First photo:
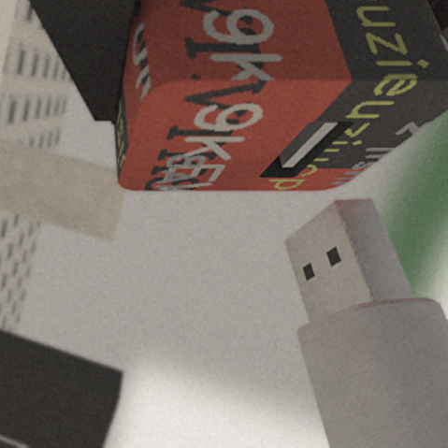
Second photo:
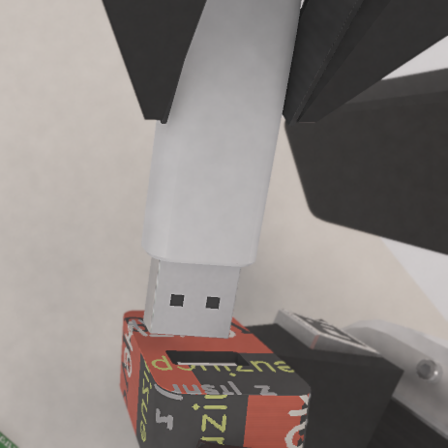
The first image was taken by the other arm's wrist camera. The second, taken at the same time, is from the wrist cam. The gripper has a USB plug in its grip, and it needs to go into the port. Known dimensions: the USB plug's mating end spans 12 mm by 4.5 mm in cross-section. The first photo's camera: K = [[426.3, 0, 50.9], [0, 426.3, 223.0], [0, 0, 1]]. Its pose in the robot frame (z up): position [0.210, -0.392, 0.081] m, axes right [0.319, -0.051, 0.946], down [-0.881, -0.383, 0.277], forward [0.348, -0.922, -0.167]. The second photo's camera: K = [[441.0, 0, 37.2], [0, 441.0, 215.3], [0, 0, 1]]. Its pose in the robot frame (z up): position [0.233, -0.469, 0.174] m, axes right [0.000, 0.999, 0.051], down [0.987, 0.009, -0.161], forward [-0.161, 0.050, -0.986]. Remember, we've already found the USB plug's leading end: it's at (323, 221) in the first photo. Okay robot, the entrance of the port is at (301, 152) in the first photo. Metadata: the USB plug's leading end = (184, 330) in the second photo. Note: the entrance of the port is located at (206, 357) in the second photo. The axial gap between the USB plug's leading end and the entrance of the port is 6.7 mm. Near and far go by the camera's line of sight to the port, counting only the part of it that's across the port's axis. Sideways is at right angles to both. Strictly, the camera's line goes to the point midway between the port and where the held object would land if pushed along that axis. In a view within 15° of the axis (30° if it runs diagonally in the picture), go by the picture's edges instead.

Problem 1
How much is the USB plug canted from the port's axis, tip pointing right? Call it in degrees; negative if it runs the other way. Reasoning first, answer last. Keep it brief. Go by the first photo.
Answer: Tip at (323, 221)
20 mm back along its center line: (384, 390)
If it were straight, that would be at (368, 391)
The difference has a component of 15.9 px right
At about 11.42 px/mm, that's 15.9 / 11.42 = 1.4 mm
Its back end leans asin(1.4 / 20) = 4° that way, so its tip points left
Final answer: -4

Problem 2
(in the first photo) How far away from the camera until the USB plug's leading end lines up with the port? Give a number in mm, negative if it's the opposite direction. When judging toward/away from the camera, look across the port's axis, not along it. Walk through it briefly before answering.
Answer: The first photo: tip at (323, 221), port at (301, 152)
The second photo: tip at (184, 330), port at (206, 357)
Let g be the gap along the axis, d the offset away from the first photo's camera, and s the offset to the right in the first photo
s ≈ 0.4 mm
In the first photo it looks 9.1 mm out along the axis: 0.89 g + 0.46 d = 9.1
In the second photo it looks 3.5 mm out along the axis: 0.91 g - 0.36 d - 0.23 s = 3.5
Solving: g = 6.7 mm, d = 6.9 mm
Final answer: -6.9

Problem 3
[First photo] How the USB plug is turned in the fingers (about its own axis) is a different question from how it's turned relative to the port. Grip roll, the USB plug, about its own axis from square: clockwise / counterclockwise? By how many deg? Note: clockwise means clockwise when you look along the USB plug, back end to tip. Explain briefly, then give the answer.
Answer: Across its tip, its midline runs from (306, 221) to (341, 220)
Square in the fingers, that would run from (306, 221) to (341, 220)
So it's rolled about 0°
Final answer: 0°

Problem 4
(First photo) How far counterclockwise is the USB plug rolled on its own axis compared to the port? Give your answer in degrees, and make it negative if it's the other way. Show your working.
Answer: Across its tip, its midline runs from (306, 221) to (341, 220)
Matched to the port, that would run from (306, 221) to (341, 220)
So it's rolled about 0°
Final answer: 0

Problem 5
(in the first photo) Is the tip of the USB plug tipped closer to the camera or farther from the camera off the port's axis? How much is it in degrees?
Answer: 1° farther
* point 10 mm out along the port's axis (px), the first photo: (321, 229)
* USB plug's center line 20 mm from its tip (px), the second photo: (203, 203)
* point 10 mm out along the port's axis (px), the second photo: (211, 300)
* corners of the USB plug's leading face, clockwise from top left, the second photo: (142, 321), (217, 326), (229, 339), (149, 334)
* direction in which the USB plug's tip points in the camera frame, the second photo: [-0.07, 0.98, 0.21]
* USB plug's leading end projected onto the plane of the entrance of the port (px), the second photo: (181, 370)
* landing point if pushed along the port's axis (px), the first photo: (311, 174)
